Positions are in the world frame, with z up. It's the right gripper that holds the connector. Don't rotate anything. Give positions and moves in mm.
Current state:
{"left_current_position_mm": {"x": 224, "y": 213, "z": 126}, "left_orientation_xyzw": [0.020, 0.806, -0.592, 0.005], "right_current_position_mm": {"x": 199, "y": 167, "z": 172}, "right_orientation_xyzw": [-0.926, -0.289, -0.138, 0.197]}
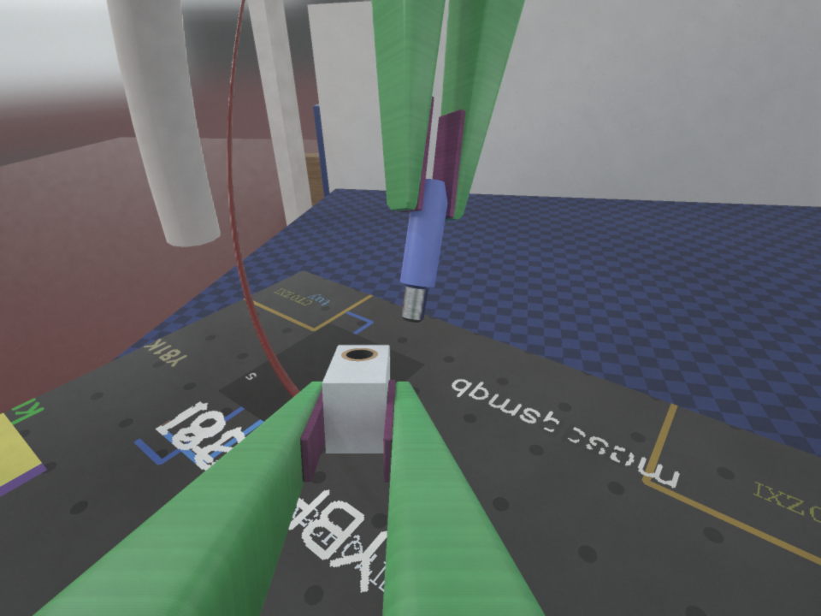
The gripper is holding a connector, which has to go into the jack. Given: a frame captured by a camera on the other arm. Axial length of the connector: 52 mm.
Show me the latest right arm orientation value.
[-0.926, -0.289, -0.138, 0.197]
